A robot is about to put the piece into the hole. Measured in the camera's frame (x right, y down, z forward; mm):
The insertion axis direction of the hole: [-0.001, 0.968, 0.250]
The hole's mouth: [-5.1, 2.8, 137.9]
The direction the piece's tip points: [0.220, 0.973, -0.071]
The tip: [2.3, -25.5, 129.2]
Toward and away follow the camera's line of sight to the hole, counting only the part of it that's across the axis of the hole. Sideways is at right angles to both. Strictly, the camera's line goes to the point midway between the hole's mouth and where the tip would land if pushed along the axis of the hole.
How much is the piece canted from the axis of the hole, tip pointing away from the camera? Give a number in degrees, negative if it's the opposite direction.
-19

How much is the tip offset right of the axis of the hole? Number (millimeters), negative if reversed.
7.4

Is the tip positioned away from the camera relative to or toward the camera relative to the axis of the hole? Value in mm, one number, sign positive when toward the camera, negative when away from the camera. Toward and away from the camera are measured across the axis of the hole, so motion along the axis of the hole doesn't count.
1.4

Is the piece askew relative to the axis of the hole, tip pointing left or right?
Right
